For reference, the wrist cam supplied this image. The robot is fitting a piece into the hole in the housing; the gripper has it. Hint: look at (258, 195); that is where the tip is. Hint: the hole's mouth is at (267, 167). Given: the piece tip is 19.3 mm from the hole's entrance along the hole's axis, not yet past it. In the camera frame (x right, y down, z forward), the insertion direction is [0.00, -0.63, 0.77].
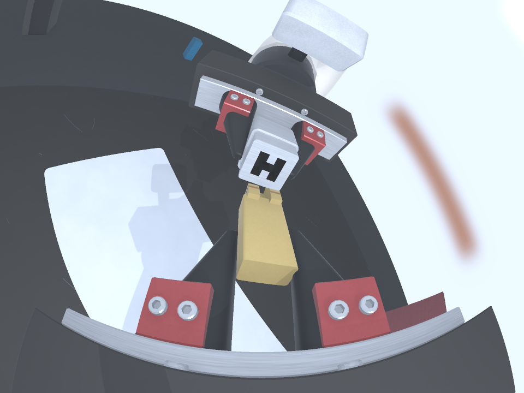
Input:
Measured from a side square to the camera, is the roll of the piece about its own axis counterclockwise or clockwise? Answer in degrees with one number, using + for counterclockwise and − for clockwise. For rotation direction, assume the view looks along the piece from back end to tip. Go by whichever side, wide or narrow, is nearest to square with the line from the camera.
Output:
-23
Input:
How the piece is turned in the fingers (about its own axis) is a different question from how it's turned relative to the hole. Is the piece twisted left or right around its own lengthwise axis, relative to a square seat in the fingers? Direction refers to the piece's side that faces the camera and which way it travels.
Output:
right
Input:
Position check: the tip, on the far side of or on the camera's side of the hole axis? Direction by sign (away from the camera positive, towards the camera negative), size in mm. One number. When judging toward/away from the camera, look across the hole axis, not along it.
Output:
3.7
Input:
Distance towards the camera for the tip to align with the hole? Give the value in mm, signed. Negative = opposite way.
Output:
3.7
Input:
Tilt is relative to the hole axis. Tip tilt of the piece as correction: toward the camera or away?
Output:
As correction, the tip should be tilted 9° toward the camera.
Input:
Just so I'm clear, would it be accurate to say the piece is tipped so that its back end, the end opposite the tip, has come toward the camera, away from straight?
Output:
Yes
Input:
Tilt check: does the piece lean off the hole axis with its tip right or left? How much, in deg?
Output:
4° left
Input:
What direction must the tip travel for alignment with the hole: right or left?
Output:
right
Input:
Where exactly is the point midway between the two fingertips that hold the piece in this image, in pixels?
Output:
(262, 233)
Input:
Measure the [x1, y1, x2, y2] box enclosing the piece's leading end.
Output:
[245, 184, 272, 206]
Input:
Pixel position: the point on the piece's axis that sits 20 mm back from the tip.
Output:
(261, 222)
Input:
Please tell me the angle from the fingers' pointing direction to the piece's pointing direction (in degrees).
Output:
9
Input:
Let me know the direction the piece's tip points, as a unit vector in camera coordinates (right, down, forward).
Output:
[-0.07, -0.51, 0.86]
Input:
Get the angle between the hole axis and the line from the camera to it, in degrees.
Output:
31
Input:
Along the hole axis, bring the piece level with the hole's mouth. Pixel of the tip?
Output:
(259, 173)
